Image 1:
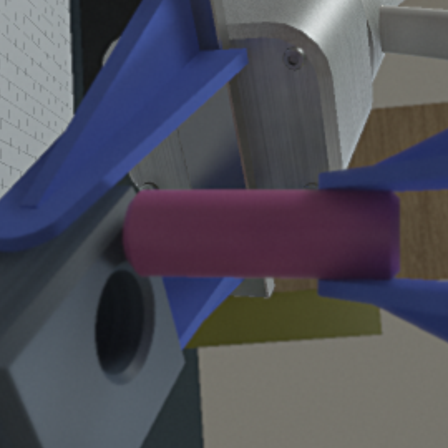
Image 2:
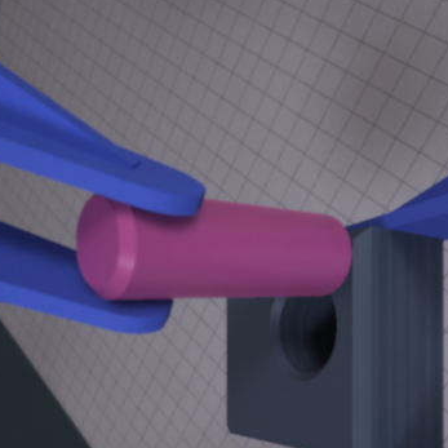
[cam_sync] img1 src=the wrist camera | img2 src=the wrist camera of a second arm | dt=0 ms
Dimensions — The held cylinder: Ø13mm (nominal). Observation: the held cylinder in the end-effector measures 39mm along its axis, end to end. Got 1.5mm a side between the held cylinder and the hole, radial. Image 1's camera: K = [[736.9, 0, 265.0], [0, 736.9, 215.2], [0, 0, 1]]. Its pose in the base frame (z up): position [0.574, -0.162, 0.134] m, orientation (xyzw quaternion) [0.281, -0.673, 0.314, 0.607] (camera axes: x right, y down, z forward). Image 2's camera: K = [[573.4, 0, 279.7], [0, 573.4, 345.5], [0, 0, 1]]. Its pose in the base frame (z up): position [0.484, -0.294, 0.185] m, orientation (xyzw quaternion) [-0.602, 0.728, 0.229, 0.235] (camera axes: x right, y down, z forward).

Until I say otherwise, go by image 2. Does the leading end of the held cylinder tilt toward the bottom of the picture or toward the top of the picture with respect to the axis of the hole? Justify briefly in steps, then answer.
Leading end at (324, 255)
30 mm back along its center line: (166, 246)
If it were straight, that would be at (150, 234)
The difference has a component of 13.2 px toward the bottom of the picture
At about 7.94 px/mm, that's 13.2 / 7.94 = 1.7 mm
Its rear end leans asin(1.7 / 30) = 3° that way, so its leading end points toward the top of the picture
=> Up
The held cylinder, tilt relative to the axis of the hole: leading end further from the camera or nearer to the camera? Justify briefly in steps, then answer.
Leading end at (324, 255)
30 mm back along its center line: (166, 246)
If it were straight, that would be at (150, 234)
The difference has a component of 14.3 px nearer to the camera
At about 3.32 px/mm, that's 14.3 / 3.32 = 4.3 mm
Its rear end leans asin(4.3 / 30) = 8° that way, so its leading end points further from the camera
=> Further
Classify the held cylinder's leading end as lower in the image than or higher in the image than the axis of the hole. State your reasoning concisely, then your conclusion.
Leading end at (324, 255), hole at (300, 327)
Gap along the axis ≈ 1.0 mm
Pushed straight in, it lands at (329, 256)
Its miss has a component of 72.8 px toward the top of the picture
Scale that way ≈ 6.0 px/mm
Offset = 72.8 / 6.0 = 12.1 mm
=> Higher
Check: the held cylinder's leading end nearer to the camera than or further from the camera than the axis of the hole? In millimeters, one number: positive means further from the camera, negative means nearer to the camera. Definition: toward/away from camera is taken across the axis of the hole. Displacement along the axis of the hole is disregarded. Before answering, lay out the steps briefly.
Image 2: leading end at (324, 255), hole at (300, 327)
Image 1: leading end at (135, 232), hole at (127, 322)
Let g be the gap along the axis, d the offset away from image 2's camera, and s the offset downward in image 2
s ≈ -12.1 mm
In image 2 it looks -3.6 mm out along the axis: 0.78 g + 0.62 d + 0.05 s = -3.6
In image 1 it looks 0.0 mm out along the axis: 0.88 g - 0.4 d + 0.27 s = 0.0
Solving: g = 1.0 mm, d = -6.0 mm
=> -6.0
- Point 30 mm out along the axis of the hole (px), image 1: (320, 334)
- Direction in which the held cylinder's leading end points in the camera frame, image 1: [-0.99, 0.00, 0.17]
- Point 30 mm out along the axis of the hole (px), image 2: (134, 323)
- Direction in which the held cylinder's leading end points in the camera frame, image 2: [0.71, -0.07, 0.70]
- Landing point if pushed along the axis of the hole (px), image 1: (129, 232)
